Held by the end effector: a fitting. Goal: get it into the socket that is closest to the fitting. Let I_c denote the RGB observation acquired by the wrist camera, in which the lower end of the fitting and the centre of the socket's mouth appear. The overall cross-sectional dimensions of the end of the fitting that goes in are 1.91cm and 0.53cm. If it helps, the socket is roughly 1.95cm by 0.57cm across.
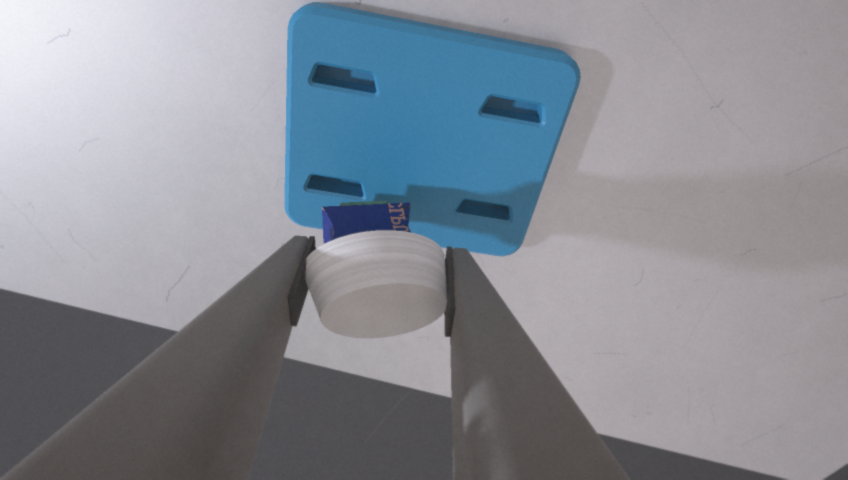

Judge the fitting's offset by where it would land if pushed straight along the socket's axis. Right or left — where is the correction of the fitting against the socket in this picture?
Left

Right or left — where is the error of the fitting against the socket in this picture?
Right

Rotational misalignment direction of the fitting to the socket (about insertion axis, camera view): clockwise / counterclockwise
counterclockwise

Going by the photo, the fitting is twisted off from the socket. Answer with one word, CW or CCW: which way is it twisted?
CCW

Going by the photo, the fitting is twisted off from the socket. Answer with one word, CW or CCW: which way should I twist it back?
CW

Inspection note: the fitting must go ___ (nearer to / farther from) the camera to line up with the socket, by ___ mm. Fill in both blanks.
Nearer to, 1 mm

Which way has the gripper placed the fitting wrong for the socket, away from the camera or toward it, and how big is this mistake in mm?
Away from the camera, 1 mm.

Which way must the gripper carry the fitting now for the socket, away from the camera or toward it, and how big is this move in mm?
Toward the camera, 1 mm.

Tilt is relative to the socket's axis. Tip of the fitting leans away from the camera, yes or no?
No

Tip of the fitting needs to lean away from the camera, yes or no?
Yes

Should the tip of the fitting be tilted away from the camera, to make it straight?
Yes

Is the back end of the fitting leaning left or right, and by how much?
Right, 14°

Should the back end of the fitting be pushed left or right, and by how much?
Left, 14°
